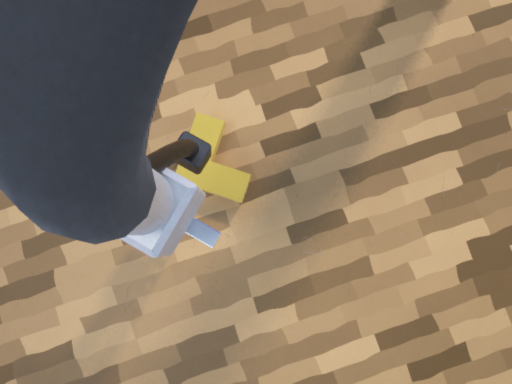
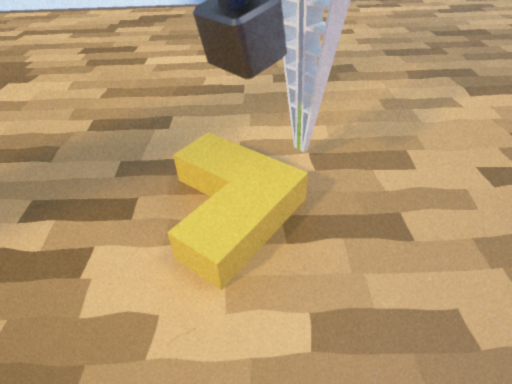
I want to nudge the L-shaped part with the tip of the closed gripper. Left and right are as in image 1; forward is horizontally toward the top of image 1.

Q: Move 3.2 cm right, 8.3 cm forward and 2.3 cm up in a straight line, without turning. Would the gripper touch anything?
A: Yes.
